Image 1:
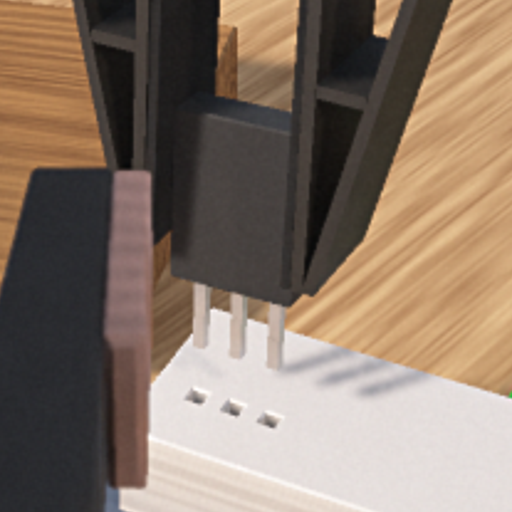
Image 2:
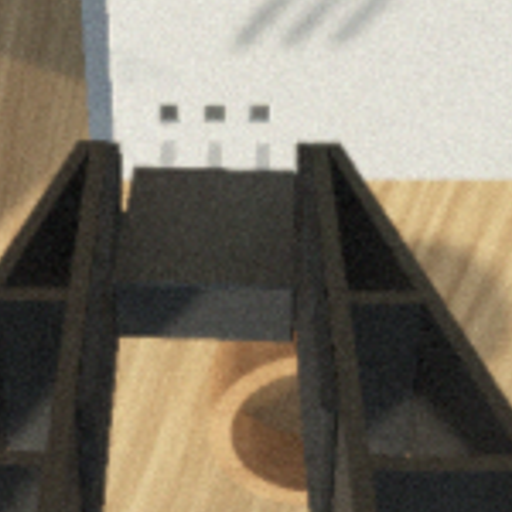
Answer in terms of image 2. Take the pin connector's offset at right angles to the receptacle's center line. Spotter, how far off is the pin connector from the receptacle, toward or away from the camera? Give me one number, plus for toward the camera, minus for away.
+1 mm
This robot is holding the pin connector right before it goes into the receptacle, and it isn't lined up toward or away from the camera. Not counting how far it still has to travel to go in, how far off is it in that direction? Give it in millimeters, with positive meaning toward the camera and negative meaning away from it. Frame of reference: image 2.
+1 mm
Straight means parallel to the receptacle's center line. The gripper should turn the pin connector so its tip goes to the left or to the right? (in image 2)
So the tip goes to the left.
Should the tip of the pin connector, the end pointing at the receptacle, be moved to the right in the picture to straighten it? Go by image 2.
No
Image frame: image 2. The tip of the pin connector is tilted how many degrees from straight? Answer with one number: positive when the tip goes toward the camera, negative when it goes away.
-9°
